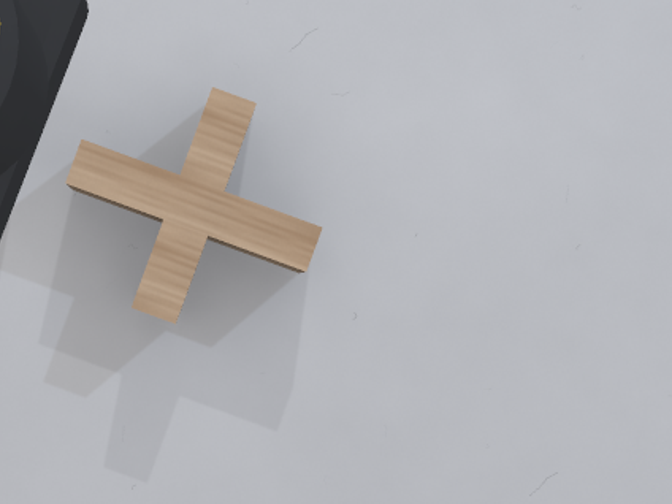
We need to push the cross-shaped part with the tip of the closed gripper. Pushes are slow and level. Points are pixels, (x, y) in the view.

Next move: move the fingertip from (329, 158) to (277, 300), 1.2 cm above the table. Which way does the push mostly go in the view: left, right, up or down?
down

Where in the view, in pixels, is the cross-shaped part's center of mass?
(193, 208)

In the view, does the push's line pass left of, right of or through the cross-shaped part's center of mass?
Right of it

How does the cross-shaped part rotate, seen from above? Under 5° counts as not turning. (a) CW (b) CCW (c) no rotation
a
